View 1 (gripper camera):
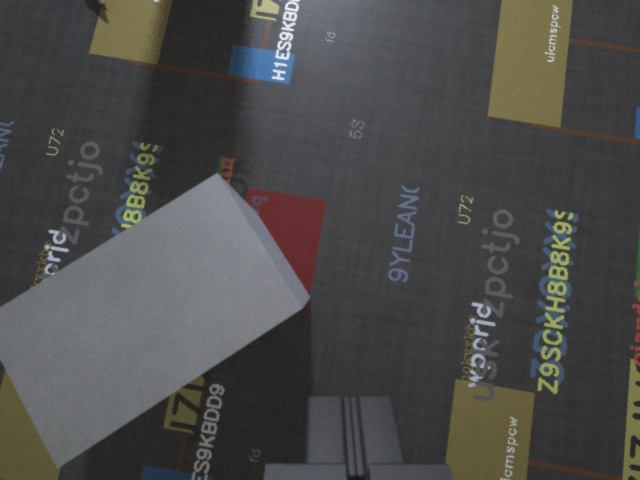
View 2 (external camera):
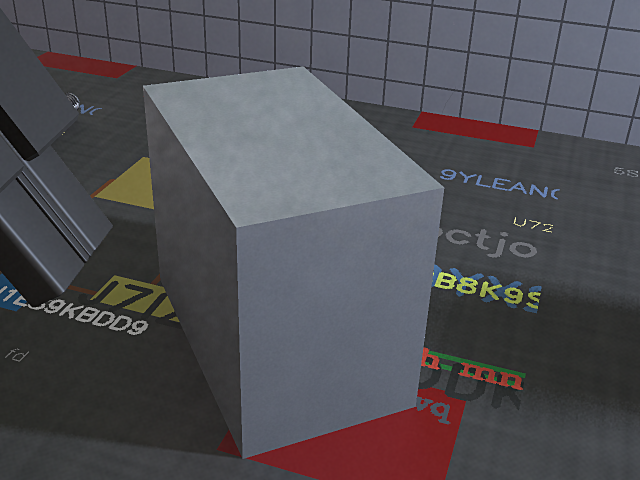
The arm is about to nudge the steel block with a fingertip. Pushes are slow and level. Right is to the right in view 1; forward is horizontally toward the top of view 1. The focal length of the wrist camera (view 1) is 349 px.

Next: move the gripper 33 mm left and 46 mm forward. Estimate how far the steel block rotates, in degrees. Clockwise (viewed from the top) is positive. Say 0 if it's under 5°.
-20

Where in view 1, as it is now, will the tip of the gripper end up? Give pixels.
(263, 284)

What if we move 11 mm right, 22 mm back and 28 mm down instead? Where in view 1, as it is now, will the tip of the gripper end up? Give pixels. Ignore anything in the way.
(368, 436)

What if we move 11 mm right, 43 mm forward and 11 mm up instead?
(380, 291)

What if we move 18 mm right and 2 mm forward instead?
(396, 401)

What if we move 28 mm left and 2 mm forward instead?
(276, 398)
